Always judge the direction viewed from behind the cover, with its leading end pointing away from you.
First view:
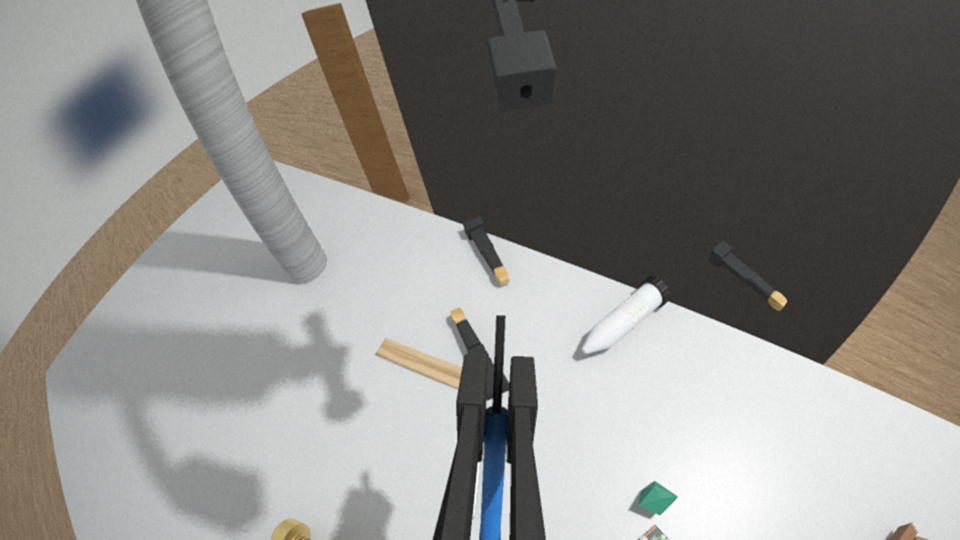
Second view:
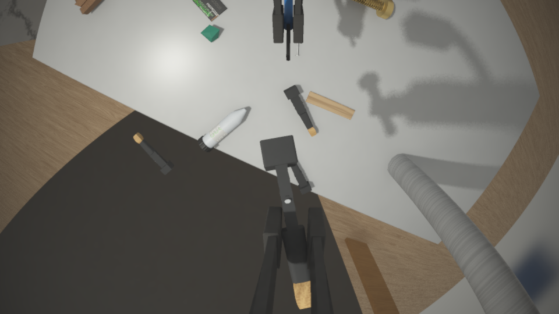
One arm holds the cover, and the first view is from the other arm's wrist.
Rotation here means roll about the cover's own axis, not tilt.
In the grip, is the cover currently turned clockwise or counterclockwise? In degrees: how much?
Clockwise, 4°
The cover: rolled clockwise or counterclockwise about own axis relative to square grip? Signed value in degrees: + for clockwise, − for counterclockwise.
4
